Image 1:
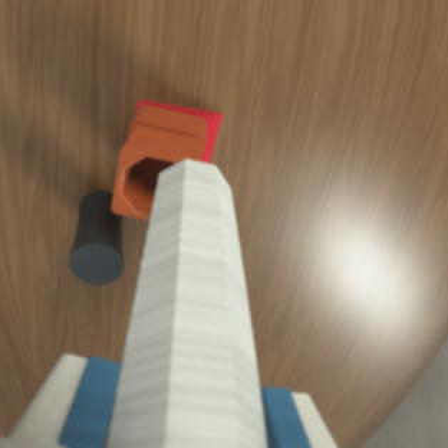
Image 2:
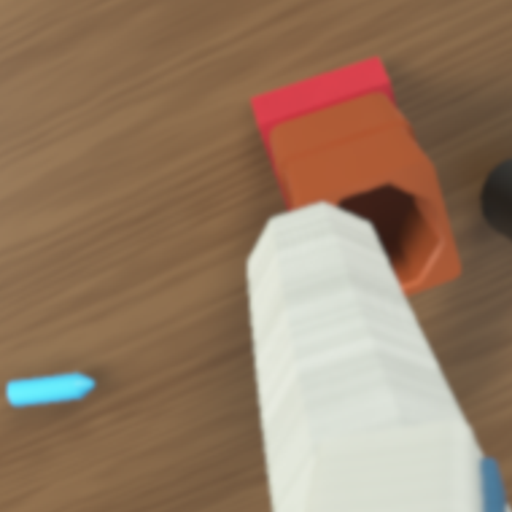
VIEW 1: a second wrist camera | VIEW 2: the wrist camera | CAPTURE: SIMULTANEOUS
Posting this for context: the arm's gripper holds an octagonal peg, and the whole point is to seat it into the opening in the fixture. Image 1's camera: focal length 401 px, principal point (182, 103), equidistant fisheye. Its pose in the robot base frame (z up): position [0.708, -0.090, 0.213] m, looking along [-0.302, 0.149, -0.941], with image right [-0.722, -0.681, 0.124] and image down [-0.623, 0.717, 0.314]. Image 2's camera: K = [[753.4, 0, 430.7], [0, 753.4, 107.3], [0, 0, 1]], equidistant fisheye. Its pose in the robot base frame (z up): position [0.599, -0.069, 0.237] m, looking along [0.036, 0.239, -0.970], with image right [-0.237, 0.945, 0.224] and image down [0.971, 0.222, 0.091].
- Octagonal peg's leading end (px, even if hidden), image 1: (192, 192)
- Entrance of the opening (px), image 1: (154, 189)
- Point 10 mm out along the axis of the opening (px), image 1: (150, 200)
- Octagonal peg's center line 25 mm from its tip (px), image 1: (190, 230)
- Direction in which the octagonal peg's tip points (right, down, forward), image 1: [0.03, -0.27, 0.96]
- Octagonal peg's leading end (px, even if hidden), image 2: (315, 263)
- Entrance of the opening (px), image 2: (382, 242)
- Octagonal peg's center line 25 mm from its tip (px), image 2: (332, 325)
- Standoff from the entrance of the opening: 25.8 mm
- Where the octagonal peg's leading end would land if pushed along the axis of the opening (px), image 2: (300, 213)
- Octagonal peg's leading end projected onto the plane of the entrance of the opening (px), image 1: (195, 163)
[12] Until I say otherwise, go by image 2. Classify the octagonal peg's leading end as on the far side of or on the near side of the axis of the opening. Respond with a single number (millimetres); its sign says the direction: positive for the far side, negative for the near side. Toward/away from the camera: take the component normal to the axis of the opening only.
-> -15.7
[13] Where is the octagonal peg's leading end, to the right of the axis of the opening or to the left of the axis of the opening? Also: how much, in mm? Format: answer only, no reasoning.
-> 15.7 mm left
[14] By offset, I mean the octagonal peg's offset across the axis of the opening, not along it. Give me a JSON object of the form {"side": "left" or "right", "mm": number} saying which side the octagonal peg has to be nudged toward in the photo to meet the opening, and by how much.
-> {"side": "right", "mm": 15.7}
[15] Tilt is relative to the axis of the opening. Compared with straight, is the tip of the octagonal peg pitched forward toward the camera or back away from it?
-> The tip is pitched back away from the camera.
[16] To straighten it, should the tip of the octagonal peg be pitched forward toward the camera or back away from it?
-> The tip should be pitched forward toward the camera.
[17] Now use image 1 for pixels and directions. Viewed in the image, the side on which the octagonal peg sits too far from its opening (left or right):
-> Right
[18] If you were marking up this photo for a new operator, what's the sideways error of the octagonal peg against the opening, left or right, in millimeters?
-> Right, 15.2 mm
